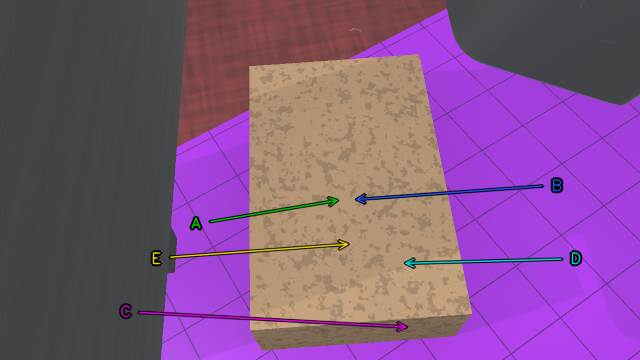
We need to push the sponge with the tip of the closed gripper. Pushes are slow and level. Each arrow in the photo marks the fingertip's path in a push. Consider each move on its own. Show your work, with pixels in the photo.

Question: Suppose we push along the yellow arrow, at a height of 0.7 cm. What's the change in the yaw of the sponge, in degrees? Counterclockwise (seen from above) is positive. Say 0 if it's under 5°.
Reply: Center of mass: (345, 193)
Path: (170, 257) to (347, 244)
Looking along the push, its line passes 1.6 cm right of the center of mass.
Pushing on the right turns it counterclockwise.
Answer: 17

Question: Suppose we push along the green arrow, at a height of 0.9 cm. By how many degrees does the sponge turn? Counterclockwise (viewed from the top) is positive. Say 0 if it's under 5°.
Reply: Center of mass: (345, 193)
Path: (210, 221) to (337, 200)
The line of the push goes through the center of mass.
That leaves almost no lever to turn it.
Answer: 0

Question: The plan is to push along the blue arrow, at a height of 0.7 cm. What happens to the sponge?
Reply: Center of mass: (345, 193)
Path: (542, 186) to (356, 199)
The line of the push goes through the center of mass.
That leaves almost no lever to turn it.
Answer: It slides along with almost no turn.
